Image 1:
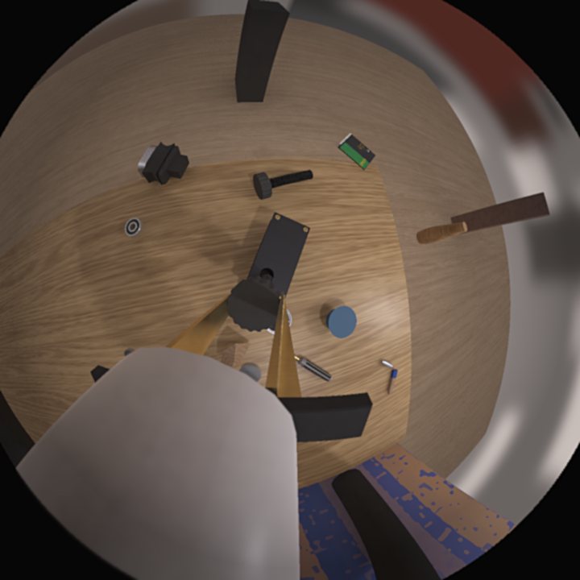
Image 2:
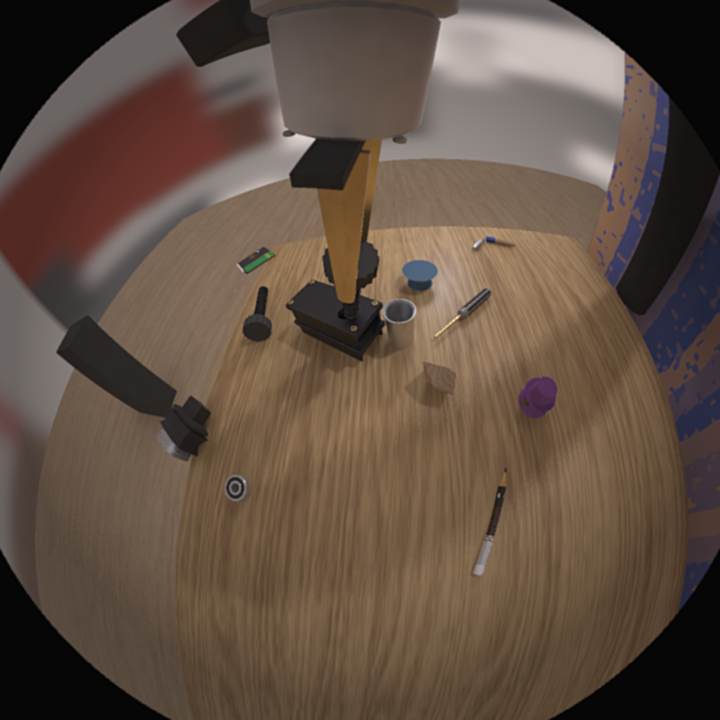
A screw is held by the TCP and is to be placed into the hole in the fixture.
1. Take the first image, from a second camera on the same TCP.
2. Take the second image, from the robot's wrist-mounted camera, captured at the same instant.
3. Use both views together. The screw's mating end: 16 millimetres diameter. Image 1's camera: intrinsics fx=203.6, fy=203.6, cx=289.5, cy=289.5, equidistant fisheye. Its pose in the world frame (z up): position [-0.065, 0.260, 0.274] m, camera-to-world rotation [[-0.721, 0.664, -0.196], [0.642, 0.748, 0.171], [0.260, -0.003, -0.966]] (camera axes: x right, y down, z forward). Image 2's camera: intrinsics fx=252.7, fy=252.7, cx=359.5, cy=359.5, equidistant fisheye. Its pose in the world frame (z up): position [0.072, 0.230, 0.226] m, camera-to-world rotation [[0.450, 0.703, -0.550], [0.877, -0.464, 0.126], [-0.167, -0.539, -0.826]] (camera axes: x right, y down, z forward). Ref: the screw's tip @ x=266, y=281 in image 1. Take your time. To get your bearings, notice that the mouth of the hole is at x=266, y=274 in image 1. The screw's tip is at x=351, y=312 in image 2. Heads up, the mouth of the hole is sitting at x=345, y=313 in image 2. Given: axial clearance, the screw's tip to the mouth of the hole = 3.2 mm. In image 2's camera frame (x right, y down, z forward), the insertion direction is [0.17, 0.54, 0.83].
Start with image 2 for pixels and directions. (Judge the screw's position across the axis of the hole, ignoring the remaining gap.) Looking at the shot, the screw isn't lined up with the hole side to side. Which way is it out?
Right
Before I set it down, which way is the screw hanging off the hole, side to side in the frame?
Right
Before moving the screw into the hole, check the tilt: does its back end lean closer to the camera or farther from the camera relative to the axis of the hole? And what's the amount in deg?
Closer, 20.1 degrees
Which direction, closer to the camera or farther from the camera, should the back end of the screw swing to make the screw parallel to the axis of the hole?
Farther
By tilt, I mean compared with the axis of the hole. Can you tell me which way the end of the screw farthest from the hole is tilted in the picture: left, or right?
Right
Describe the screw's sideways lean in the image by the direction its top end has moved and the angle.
Right, 6.2°
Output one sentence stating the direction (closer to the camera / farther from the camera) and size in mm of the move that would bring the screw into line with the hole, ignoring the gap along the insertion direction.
Move it 4.0 mm farther from the camera.
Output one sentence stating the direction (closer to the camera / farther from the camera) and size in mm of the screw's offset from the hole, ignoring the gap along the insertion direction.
The screw is 4.0 mm closer to the camera.
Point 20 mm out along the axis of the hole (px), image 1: x=269, y=273
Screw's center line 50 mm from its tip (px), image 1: x=260, y=293
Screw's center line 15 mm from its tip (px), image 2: x=351, y=304
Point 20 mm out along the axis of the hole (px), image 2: x=340, y=298
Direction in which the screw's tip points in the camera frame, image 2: [-0.03, 0.26, 0.96]
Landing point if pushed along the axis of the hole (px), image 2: x=352, y=314
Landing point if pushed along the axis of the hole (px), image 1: x=266, y=281
